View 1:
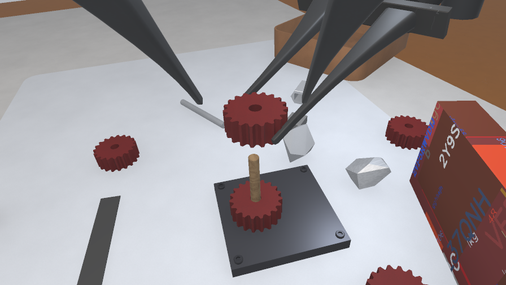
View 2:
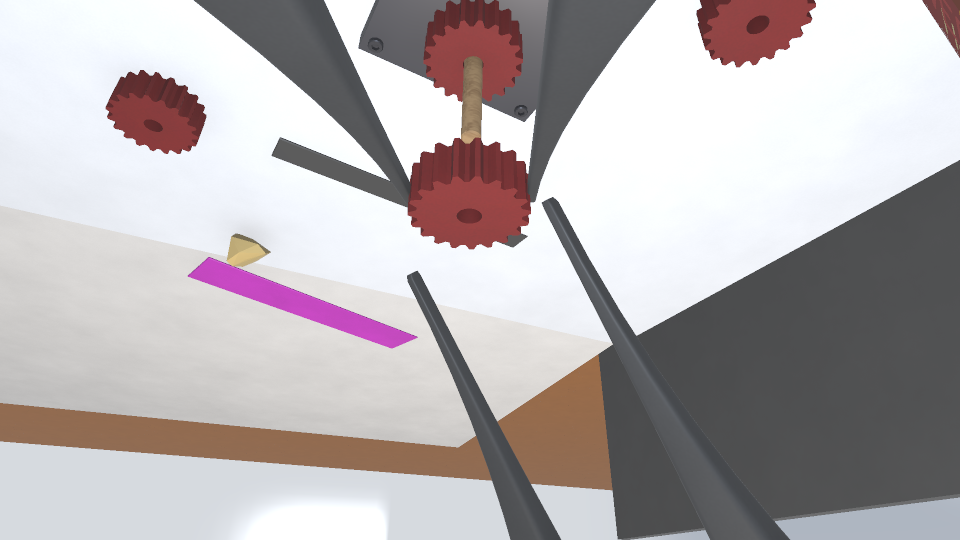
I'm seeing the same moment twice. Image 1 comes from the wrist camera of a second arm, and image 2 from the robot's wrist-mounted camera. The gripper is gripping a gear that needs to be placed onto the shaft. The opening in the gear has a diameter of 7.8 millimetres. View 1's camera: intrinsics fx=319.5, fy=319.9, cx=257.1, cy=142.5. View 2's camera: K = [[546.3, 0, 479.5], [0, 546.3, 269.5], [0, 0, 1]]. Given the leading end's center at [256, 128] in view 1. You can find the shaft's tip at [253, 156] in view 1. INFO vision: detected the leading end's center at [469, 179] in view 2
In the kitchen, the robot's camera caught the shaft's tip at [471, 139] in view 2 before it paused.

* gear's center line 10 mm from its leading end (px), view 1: [255, 114]
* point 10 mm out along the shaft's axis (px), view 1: [252, 144]
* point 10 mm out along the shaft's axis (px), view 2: [470, 161]
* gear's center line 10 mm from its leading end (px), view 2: [469, 204]
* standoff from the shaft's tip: 20.5 mm
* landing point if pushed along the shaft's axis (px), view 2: [471, 132]
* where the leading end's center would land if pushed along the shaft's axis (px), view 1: [257, 154]
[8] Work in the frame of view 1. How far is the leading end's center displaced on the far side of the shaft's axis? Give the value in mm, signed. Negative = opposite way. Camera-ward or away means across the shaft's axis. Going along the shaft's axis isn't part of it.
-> 2.1
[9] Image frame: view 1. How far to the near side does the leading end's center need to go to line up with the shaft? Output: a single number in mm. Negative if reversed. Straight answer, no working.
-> 2.1
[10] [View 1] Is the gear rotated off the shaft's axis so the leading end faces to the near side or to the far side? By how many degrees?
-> far side, 1°
